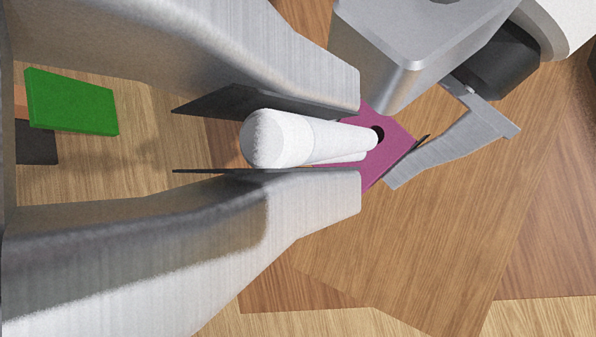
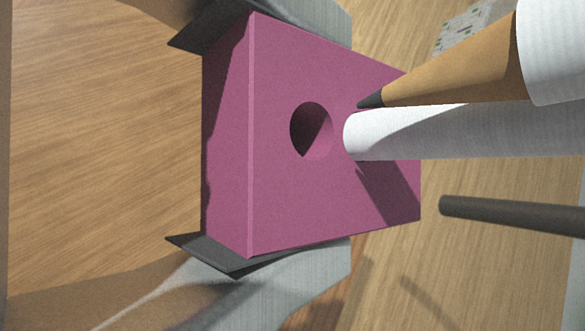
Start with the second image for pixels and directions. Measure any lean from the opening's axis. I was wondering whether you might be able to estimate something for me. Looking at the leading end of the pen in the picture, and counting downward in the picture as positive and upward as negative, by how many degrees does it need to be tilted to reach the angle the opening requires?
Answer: -3°
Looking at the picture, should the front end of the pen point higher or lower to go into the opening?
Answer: higher
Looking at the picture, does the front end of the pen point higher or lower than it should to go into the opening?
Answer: lower
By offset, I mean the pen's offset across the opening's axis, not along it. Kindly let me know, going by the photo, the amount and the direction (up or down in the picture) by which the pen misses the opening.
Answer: Up, 2.6 mm
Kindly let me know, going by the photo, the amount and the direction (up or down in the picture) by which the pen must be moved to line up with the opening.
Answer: Down, 2.6 mm
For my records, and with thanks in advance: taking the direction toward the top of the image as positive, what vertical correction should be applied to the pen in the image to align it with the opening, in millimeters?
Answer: -2.6 mm
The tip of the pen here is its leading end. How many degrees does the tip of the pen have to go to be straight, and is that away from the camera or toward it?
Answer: 2°, away from the camera
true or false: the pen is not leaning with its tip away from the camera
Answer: true
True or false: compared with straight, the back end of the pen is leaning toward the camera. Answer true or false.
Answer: false
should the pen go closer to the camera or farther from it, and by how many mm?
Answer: closer to the camera, 1.7 mm
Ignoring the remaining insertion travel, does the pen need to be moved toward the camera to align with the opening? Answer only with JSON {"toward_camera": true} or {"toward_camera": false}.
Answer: {"toward_camera": true}
